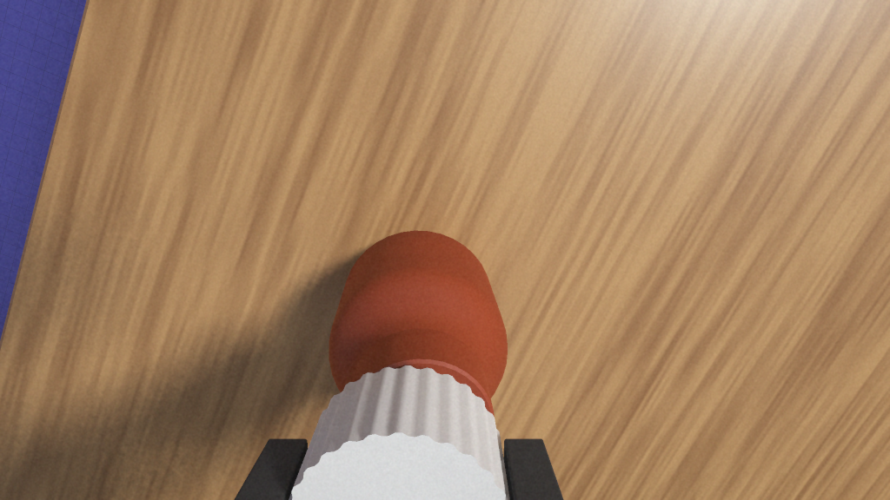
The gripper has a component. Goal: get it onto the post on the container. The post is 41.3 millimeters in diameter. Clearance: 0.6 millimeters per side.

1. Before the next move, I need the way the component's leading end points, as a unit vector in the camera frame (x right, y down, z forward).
[0.00, -0.26, 0.97]

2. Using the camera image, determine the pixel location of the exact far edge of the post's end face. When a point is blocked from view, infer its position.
(419, 488)

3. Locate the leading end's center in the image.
(407, 450)

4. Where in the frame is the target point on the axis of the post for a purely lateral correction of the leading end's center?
(420, 450)

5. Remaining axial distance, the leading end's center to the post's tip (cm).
0.96 cm

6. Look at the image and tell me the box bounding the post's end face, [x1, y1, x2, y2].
[347, 363, 491, 488]

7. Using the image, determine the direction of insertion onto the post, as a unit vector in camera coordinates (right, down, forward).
[-0.05, -0.29, 0.96]

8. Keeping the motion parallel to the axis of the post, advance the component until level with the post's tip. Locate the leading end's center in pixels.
(408, 428)

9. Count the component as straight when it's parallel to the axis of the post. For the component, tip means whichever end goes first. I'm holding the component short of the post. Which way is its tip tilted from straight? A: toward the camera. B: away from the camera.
B
